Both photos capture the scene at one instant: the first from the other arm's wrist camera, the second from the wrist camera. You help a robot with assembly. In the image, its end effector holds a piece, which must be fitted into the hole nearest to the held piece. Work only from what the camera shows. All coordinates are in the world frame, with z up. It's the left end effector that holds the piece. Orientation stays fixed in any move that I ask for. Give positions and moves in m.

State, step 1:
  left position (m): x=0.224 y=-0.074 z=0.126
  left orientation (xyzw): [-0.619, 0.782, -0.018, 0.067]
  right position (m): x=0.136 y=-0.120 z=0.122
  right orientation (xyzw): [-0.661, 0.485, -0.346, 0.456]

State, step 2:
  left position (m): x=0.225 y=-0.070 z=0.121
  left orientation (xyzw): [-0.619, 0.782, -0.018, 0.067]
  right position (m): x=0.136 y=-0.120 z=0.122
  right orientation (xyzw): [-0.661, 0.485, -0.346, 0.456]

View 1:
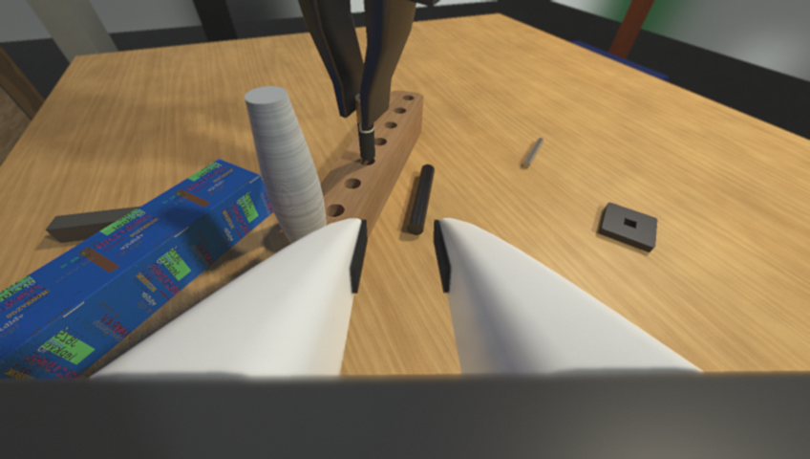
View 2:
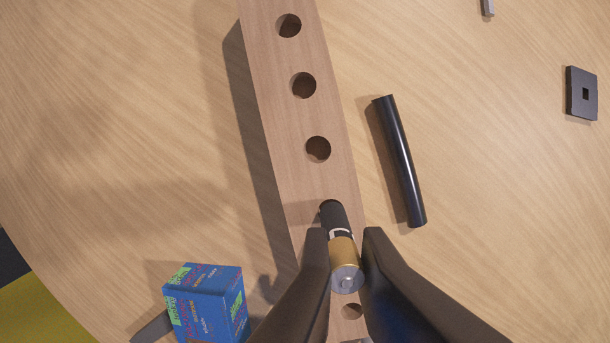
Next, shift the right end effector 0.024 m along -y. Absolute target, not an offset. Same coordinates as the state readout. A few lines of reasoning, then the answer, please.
Now at x=0.136 y=-0.120 z=0.122
Move by x=0.000 y=-0.024 z=0.000
x: 0.136 + 0.000 = 0.136
y: -0.120 - 0.024 = -0.144
z: 0.122 + 0.000 = 0.122
So: x=0.136 y=-0.144 z=0.122
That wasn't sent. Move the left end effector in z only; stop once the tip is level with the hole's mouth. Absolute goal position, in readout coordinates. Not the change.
x=0.225 y=-0.070 z=0.117
